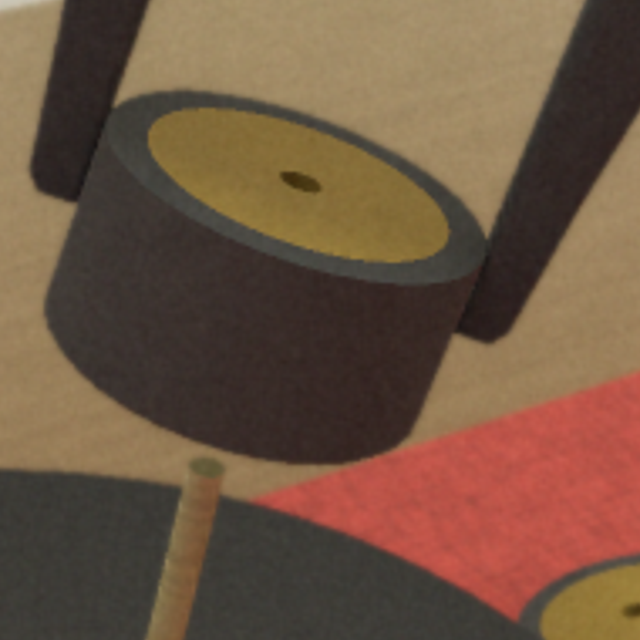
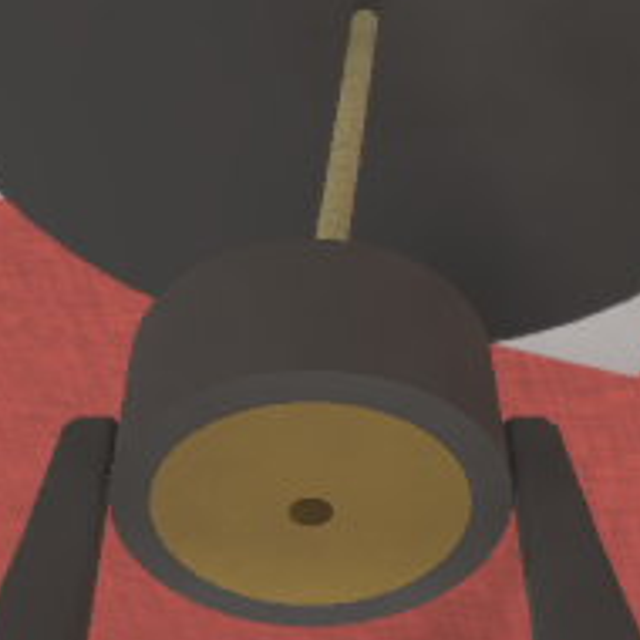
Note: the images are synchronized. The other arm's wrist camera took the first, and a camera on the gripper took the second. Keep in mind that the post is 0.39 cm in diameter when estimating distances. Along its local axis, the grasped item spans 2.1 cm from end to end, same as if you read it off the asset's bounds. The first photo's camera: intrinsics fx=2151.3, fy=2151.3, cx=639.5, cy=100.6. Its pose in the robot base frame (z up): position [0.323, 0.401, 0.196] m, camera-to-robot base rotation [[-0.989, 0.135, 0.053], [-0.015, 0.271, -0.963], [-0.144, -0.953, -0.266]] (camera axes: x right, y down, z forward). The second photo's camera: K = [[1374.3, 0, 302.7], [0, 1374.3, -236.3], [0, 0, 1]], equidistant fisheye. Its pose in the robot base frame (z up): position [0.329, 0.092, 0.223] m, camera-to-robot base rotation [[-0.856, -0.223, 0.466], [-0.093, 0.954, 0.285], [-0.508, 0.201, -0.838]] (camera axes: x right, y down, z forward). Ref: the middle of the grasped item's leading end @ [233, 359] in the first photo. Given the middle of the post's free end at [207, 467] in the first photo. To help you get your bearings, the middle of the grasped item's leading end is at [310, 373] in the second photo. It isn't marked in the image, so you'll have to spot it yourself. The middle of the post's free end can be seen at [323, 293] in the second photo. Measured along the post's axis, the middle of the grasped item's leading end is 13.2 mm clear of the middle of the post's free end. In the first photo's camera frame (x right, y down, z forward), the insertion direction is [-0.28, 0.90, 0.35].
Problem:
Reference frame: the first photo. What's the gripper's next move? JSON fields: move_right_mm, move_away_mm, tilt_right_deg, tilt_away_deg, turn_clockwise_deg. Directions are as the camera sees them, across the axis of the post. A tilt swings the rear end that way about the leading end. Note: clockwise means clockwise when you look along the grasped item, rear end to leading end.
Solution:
{"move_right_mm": 0.0, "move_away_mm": 0.0, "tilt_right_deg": -6, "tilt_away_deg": -3, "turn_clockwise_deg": 0}
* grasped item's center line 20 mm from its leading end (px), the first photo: [298, 189]
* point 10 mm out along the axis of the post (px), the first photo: [227, 386]
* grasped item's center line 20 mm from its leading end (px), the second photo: [310, 505]
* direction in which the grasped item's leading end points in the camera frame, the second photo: [0.01, -0.30, 0.95]
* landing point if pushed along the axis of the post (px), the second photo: [323, 293]
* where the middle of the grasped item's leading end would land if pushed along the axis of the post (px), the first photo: [206, 466]
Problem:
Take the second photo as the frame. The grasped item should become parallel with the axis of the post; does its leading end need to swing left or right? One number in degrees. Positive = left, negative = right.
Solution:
-6
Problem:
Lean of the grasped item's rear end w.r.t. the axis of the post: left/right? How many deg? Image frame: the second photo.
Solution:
right, 6°
